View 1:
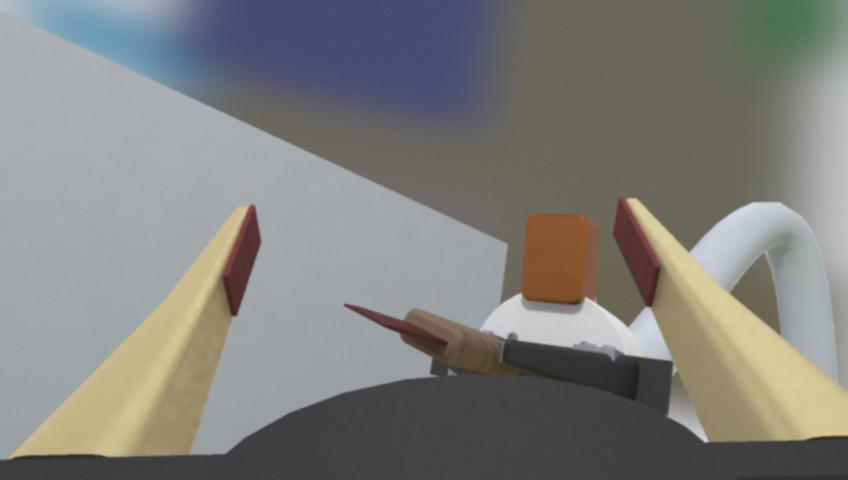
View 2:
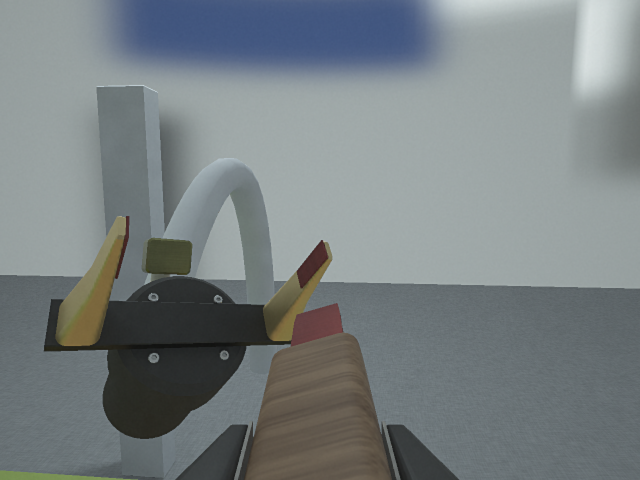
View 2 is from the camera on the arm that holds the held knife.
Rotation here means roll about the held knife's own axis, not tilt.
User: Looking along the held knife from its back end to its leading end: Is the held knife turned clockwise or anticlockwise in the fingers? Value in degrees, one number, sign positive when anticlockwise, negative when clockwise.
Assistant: 17
